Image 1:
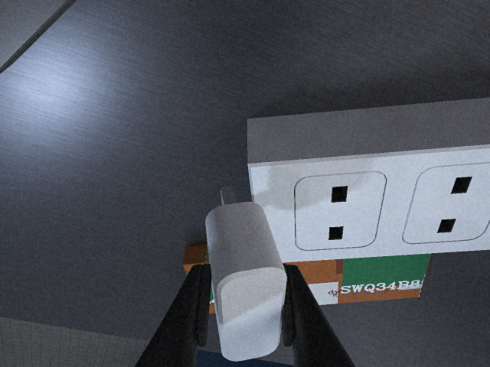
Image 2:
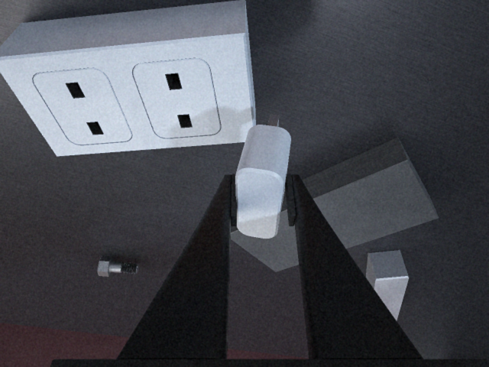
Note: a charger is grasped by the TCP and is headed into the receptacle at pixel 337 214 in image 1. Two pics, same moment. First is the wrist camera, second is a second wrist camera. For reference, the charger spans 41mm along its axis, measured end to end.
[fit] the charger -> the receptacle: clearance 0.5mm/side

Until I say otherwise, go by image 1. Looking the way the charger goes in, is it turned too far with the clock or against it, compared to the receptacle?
With it

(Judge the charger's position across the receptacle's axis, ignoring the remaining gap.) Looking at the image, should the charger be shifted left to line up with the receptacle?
No

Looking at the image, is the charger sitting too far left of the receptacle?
Yes

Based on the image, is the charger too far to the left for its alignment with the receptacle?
Yes

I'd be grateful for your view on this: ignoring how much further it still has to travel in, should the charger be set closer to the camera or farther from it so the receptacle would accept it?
farther

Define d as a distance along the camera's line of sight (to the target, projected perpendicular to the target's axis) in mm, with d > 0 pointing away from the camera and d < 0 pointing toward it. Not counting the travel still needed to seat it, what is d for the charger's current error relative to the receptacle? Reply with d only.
-17.6

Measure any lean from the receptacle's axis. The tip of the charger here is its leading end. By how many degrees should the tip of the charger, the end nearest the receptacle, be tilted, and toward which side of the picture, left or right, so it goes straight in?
11° to the right

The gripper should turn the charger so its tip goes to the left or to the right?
So the tip goes to the right.

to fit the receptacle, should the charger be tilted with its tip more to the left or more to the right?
right
